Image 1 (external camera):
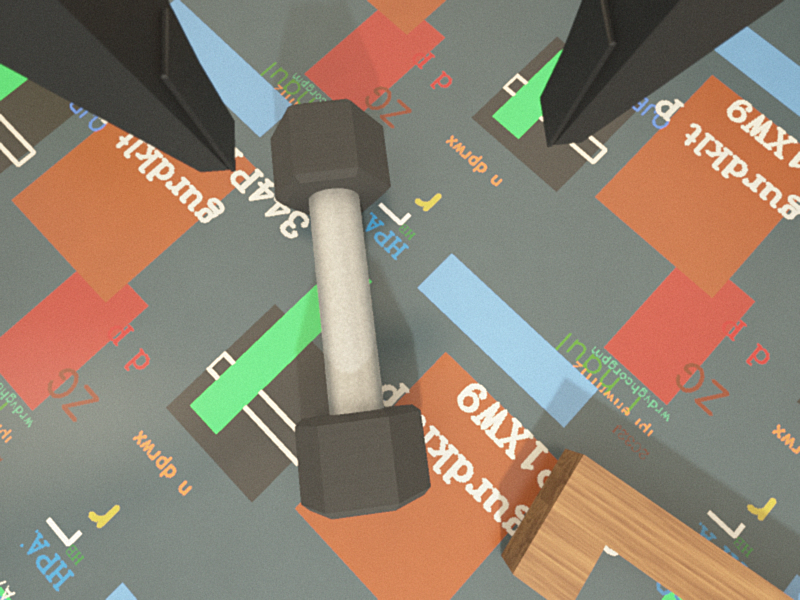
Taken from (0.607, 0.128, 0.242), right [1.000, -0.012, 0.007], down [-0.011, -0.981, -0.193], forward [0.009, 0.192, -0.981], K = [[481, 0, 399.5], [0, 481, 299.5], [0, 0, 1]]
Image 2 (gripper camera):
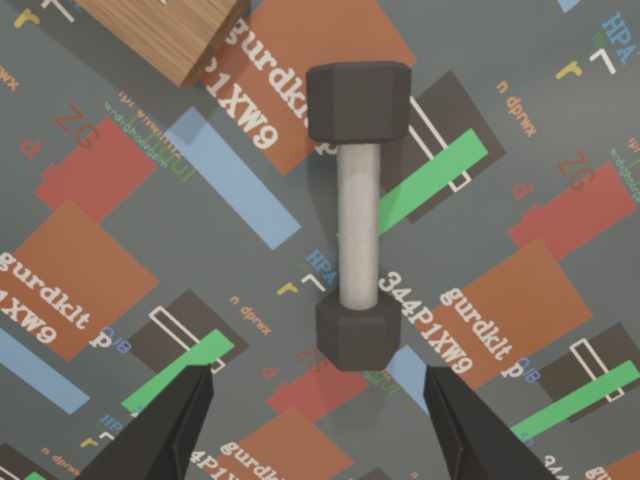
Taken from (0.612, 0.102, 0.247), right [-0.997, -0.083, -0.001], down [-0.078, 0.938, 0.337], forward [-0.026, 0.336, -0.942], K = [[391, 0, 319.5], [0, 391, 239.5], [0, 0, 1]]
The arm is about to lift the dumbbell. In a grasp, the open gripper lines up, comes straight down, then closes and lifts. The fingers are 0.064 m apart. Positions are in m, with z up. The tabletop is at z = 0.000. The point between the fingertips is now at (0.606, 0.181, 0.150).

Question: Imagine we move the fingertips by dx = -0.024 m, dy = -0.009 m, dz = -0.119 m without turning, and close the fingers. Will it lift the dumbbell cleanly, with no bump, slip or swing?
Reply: No
